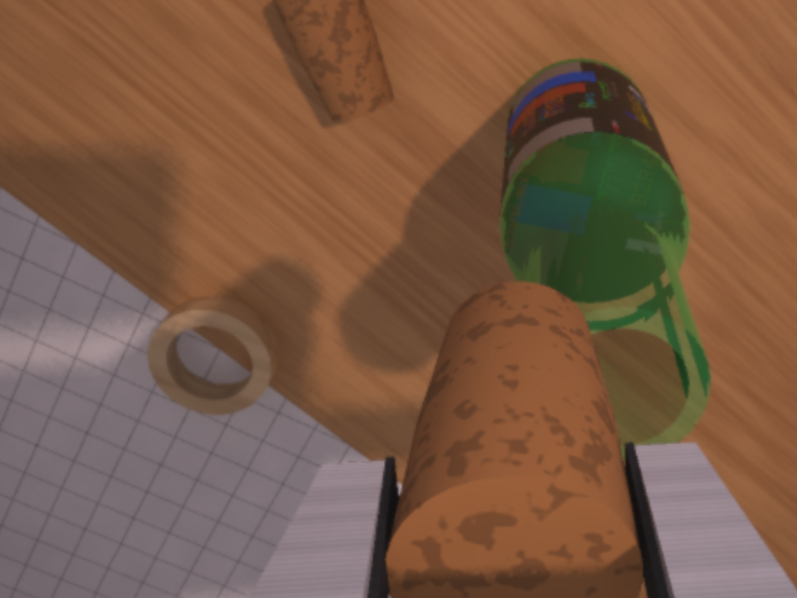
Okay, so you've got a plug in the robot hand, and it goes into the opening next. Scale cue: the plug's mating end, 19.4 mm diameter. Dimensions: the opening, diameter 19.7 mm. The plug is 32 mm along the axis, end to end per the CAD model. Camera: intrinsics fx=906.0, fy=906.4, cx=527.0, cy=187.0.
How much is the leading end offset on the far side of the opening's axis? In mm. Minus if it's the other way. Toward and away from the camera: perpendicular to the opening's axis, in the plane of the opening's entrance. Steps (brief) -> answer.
Leading end at [518, 344], opening at [619, 388]
Gap along the axis ≈ 21.1 mm
Pushed straight in, it lands at [520, 260]
Its miss has a component of 134.9 px towards the camera
Scale that way ≈ 6.34 px/mm
Offset = 134.9 / 6.34 = 21.3 mm
Answer: -21.3

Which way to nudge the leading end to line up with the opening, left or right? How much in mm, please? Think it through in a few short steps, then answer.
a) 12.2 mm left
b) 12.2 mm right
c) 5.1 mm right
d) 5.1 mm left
Leading end at [518, 344], opening at [619, 388]
Gap along the axis ≈ 21.1 mm
Pushed straight in, it lands at [520, 260]
Its miss has a component of 88.6 px left
Scale that way ≈ 7.27 px/mm
Offset = 88.6 / 7.27 = 12.2 mm
Answer: b

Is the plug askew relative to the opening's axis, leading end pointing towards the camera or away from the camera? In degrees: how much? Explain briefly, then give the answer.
Leading end at [518, 344]
30 mm back along its center line: [514, 555]
If it were straight, that would be at [513, 540]
The difference has a component of 15.0 px away from the camera
At about 9.64 px/mm, that's 15.0 / 9.64 = 1.6 mm
Its rear end leans asin(1.6 / 30) = 3° that way, so its leading end points towards the camera
Answer: towards, 3°
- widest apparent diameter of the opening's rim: 139 px
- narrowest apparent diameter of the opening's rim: 116 px
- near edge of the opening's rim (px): [616, 328]
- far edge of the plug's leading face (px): [524, 403]
